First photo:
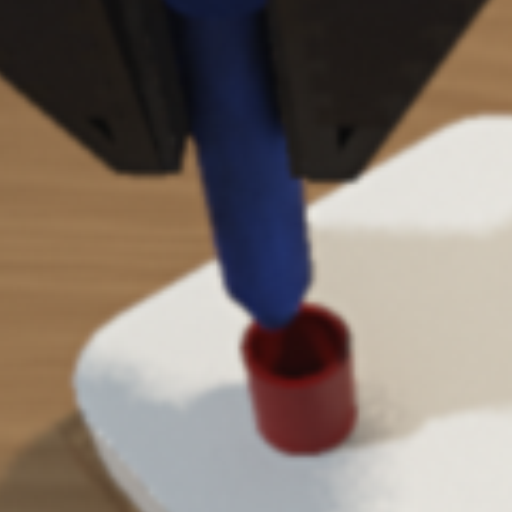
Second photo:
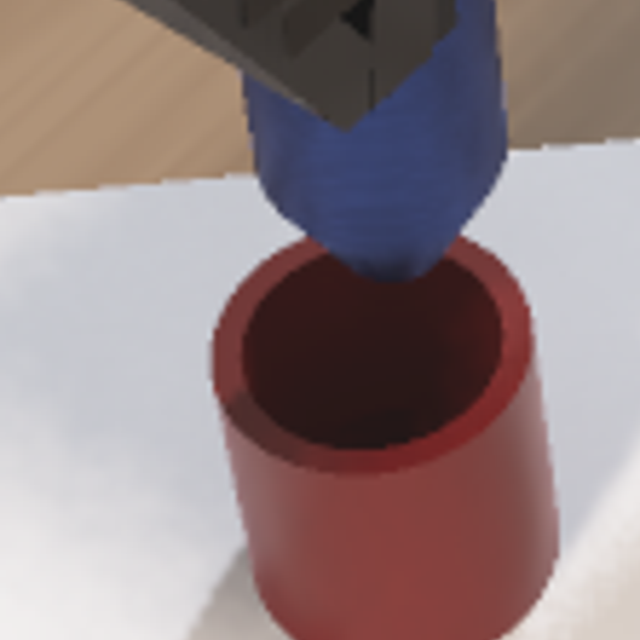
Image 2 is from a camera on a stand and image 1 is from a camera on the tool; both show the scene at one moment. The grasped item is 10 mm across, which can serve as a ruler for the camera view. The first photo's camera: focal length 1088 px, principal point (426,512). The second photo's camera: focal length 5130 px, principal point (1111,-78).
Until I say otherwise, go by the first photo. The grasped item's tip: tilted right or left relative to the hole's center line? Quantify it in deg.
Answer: 0 deg

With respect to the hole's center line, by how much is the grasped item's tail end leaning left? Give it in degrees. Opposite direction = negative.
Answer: 0

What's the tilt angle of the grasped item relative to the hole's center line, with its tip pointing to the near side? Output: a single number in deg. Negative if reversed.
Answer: 2

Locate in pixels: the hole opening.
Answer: (296,343)

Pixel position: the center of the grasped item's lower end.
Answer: (274,315)

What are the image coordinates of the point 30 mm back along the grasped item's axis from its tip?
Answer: (237,84)

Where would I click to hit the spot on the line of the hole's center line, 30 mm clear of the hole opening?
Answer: (265,133)

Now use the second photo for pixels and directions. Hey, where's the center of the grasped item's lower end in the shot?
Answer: (394,241)

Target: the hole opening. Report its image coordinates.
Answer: (372,344)

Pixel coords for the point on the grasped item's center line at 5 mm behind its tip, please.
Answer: (383,163)

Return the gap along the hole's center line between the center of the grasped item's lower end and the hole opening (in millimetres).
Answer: 4.7 mm

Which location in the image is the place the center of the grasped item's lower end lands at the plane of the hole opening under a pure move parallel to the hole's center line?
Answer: (405,313)

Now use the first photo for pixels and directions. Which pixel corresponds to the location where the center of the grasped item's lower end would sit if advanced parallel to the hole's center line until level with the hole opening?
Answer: (278,343)

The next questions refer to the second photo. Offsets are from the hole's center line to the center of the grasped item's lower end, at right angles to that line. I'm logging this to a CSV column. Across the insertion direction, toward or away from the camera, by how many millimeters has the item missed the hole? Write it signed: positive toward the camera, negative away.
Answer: -1.3

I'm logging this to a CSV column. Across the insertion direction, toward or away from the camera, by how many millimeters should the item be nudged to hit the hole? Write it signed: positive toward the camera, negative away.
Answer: 1.3
